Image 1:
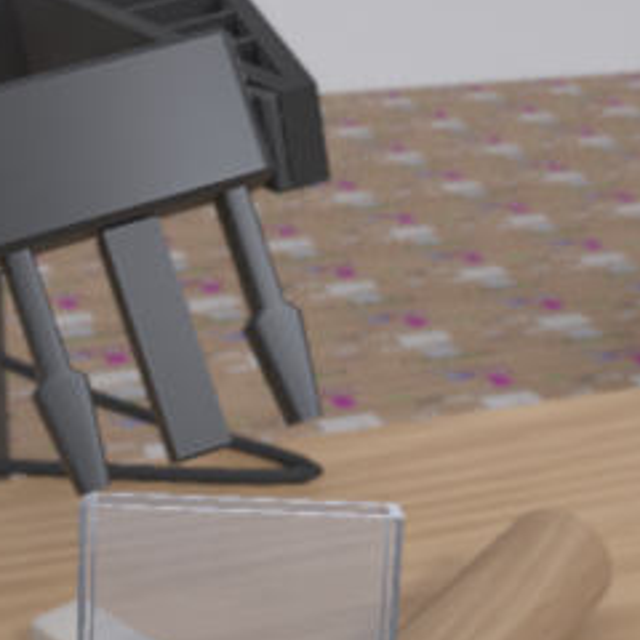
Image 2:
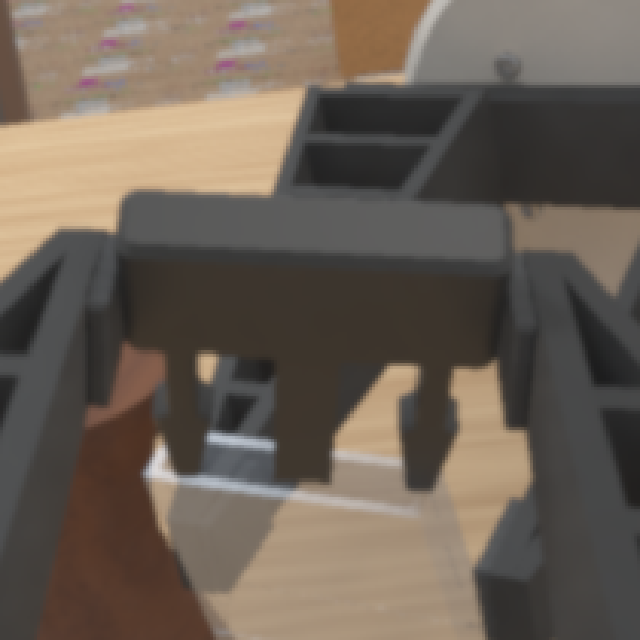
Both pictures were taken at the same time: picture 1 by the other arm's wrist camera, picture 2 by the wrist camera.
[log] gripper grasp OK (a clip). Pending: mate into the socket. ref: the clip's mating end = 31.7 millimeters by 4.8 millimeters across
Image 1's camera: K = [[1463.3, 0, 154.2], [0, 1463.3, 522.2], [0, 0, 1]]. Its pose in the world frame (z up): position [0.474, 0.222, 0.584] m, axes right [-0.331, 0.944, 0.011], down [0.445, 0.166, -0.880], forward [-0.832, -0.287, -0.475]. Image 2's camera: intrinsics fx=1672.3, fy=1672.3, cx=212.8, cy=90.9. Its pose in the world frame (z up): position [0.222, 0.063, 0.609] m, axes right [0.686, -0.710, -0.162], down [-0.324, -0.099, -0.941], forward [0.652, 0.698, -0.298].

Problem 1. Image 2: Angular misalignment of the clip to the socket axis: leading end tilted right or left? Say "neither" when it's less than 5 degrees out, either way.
left

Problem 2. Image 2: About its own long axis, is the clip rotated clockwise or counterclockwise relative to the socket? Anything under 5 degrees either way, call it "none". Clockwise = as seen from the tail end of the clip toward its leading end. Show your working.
Across its leading end, its midline runs from (173, 457) to (434, 472)
Matched to the socket, that would run from (183, 421) to (428, 510)
So it's rolled about 18° counterclockwise
=> counterclockwise

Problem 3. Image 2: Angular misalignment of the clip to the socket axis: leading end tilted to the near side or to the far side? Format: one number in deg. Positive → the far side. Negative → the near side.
20

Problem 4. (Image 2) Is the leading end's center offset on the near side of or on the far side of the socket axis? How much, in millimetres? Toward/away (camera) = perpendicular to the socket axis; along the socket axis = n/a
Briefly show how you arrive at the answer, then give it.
Image 2: leading end at (303, 464), socket at (287, 470)
Image 1: leading end at (201, 456), socket at (240, 504)
Let g be the gap along the axis, d the offset away from image 2's camera, and s the offset to the right in image 2
s ≈ 1.9 mm
In image 2 it looks 0.0 mm out along the axis: 0.72 g + 0.69 d = 0.0
In image 1 it looks 5.2 mm out along the axis: 0.98 g - 0.15 d - 0.12 s = 5.2
Solving: g = 4.8 mm, d = -5.0 mm
=> 5.0 mm to the near side
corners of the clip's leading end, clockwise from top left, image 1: (77, 497), (84, 494), (324, 414), (310, 419)
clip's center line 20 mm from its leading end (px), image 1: (144, 283)
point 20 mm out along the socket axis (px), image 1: (248, 319)
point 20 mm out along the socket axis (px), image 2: (238, 341)
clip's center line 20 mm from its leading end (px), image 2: (307, 368)
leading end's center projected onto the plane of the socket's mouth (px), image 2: (314, 494)
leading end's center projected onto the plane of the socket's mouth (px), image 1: (200, 498)

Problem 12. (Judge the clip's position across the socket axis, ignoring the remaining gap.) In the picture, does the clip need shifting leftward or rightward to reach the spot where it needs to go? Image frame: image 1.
It needs shifting rightward.

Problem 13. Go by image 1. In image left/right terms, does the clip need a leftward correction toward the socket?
No
